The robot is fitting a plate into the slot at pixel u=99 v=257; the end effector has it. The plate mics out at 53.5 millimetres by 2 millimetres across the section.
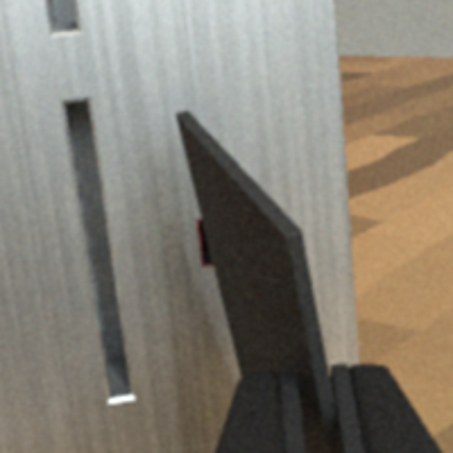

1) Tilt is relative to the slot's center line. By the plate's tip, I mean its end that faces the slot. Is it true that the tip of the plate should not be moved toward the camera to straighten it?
Yes
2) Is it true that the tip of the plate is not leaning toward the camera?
No
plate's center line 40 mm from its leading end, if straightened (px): (259, 353)
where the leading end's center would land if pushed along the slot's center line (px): (208, 237)
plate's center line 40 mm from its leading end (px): (306, 383)
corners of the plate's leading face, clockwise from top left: (175, 114), (187, 111), (252, 378), (242, 382)
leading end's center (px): (216, 257)
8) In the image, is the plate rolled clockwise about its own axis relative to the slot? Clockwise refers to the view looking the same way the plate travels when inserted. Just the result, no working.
no
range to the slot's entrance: 16.9 cm
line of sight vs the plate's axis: 31 deg
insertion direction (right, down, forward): [-0.24, -0.27, 0.93]
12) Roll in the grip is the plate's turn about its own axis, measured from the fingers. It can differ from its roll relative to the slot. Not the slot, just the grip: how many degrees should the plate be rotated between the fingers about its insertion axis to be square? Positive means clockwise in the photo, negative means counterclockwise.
8°
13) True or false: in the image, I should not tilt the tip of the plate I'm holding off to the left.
True
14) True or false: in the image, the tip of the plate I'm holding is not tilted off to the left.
False
